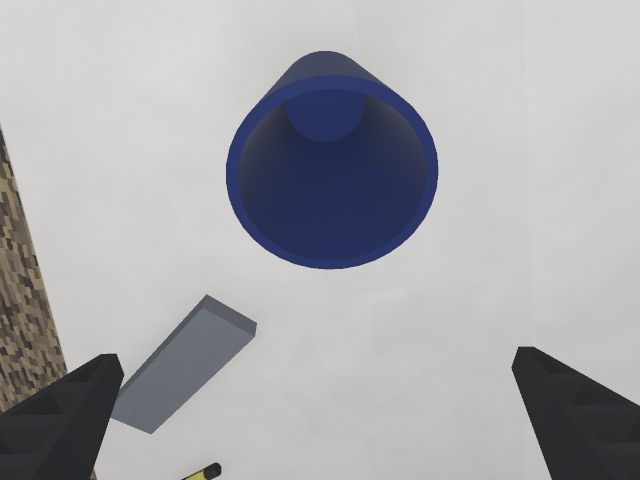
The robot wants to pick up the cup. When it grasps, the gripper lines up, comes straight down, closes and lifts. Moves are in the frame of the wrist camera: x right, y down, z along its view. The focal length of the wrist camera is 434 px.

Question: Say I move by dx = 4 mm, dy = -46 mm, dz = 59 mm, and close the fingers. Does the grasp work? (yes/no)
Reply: yes

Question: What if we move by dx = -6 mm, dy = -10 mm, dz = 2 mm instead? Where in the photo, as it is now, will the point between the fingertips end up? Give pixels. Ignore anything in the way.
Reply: (294, 316)

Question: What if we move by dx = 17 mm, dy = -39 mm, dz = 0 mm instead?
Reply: (392, 186)

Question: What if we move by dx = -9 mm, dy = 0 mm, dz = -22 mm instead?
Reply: (268, 395)
